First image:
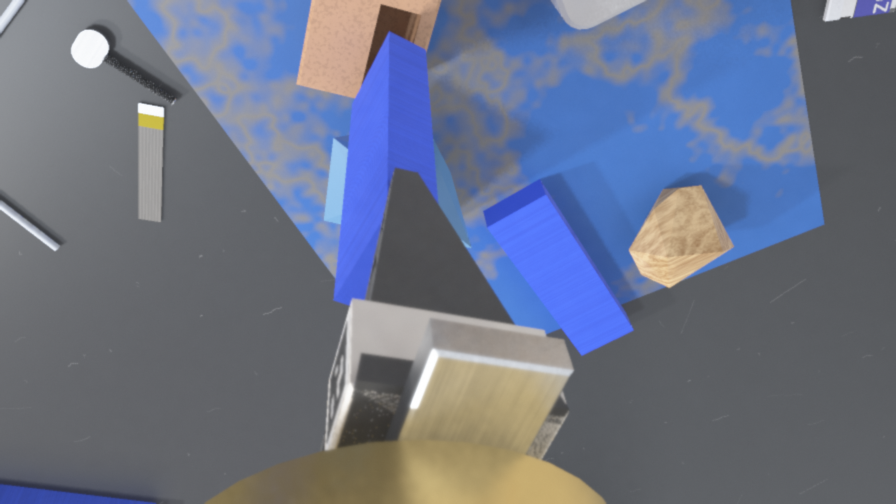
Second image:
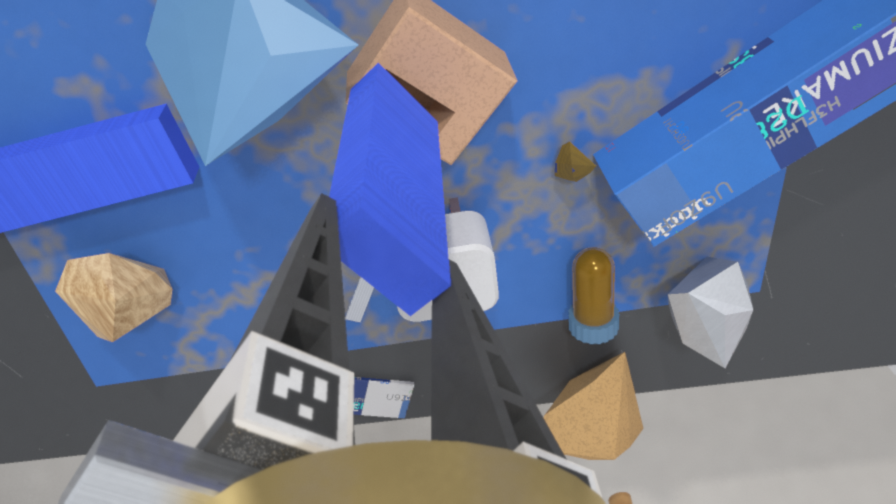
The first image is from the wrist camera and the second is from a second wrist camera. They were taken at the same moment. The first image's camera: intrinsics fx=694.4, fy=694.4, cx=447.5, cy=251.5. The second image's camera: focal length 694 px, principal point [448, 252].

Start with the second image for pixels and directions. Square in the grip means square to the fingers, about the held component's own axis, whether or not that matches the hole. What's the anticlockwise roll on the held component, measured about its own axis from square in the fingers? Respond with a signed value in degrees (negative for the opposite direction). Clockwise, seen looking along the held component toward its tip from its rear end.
-12

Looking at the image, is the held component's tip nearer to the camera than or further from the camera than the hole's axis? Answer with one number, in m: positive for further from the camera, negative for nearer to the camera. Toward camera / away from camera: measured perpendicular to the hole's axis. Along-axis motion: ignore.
-0.0036

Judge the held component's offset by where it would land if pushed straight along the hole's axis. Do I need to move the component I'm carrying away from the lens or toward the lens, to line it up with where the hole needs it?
I need to move it away from the lens.

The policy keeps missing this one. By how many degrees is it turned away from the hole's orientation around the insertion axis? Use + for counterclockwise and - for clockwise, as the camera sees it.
-12°

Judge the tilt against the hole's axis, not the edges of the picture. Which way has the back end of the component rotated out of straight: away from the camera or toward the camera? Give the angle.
Toward the camera, 3°

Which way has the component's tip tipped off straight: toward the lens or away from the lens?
Away from the lens, by 3°.
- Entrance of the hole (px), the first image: [390, 52]
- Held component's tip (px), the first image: [388, 77]
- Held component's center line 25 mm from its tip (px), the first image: [387, 112]
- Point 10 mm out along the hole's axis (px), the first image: [391, 62]
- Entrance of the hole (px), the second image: [410, 106]
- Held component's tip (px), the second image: [394, 105]
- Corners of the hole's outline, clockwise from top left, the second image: [386, 68], [455, 112], [433, 141], [365, 100]
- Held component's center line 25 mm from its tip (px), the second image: [393, 134]
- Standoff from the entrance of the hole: 0.0062 m
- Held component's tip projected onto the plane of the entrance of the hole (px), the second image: [394, 98]
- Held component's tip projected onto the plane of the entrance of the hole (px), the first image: [387, 70]

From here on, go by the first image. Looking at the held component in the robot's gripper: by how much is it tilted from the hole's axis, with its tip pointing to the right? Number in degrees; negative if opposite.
2

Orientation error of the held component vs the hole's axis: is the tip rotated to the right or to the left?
Right
